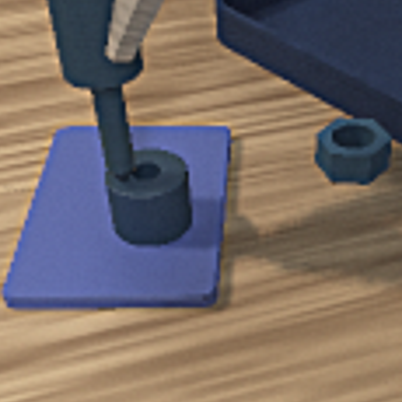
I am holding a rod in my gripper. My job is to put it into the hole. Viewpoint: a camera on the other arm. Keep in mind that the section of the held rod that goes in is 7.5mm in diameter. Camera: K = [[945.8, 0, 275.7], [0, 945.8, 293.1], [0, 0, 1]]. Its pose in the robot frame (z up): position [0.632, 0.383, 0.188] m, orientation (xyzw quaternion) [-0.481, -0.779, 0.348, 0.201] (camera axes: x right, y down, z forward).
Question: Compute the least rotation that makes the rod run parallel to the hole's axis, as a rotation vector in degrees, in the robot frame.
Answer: [-2, 1, 0]

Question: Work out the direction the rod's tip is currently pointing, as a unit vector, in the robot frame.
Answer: [0.02, 0.04, -1.00]

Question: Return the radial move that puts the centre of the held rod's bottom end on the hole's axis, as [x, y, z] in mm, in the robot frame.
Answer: [-6.3, 2.8, 0.0]

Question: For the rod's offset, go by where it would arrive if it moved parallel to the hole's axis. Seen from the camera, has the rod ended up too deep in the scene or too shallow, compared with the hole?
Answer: Too shallow

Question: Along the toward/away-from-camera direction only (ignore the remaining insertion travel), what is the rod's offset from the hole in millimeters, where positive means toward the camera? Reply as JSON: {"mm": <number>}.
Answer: {"mm": 3.2}
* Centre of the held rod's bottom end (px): (123, 180)
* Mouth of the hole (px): (146, 171)
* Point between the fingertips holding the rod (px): (94, 39)
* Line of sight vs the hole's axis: 55°
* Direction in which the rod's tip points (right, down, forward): [0.05, 0.76, 0.65]
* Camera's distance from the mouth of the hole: 25.0 cm
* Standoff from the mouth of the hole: 0.2 mm
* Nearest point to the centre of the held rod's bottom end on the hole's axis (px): (145, 170)
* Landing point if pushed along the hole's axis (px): (123, 181)
